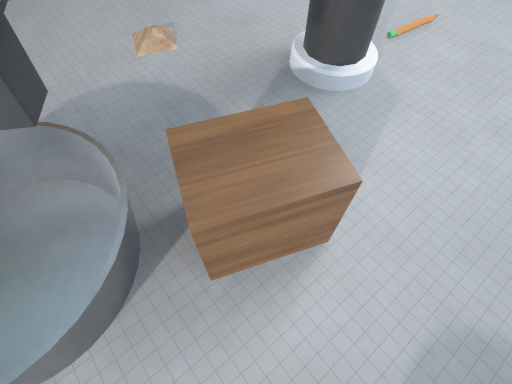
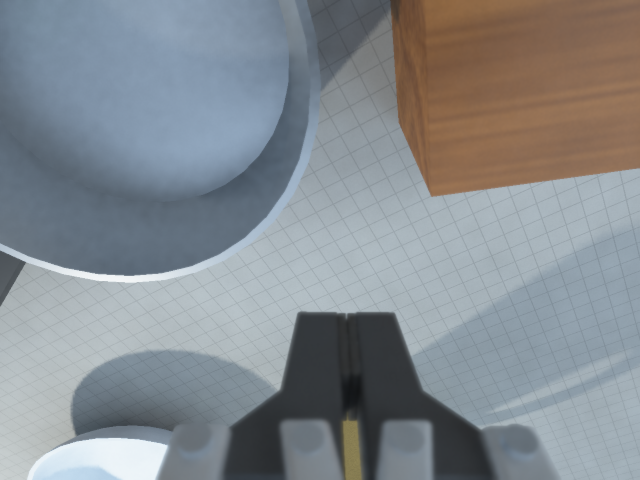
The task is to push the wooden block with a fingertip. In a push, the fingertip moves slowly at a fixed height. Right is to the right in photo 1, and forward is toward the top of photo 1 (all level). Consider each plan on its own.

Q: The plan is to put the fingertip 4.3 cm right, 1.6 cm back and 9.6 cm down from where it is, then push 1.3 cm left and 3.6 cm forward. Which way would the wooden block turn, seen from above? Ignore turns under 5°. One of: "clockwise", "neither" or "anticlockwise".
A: clockwise

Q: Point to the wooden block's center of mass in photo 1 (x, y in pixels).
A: (257, 192)

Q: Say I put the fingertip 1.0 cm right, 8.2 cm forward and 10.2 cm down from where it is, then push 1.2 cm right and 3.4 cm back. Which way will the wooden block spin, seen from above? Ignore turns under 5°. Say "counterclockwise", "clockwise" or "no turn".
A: counterclockwise

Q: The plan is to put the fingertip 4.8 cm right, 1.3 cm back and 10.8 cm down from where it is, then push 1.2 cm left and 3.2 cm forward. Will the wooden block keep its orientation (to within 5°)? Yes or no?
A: No

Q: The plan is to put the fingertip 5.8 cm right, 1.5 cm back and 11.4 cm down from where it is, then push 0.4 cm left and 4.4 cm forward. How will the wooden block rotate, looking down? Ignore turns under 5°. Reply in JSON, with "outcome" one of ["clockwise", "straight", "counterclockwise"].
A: {"outcome": "clockwise"}

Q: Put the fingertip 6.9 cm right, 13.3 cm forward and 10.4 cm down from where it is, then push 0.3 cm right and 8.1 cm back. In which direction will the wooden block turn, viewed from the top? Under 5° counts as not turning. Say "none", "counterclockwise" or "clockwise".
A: clockwise

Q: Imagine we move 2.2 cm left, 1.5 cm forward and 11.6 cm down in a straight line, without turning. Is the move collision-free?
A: No
